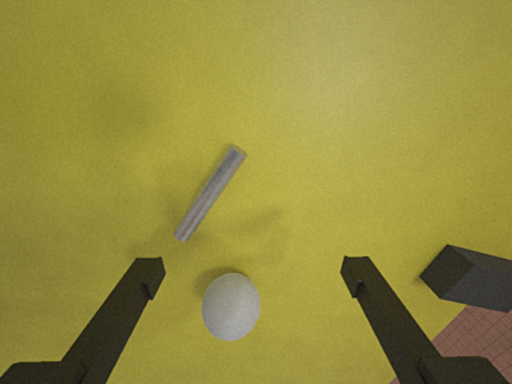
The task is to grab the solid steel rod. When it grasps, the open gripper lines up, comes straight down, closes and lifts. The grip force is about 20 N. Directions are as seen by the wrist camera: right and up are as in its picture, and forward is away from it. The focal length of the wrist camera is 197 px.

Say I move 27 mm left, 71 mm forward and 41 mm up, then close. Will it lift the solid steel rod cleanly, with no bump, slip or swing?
Yes
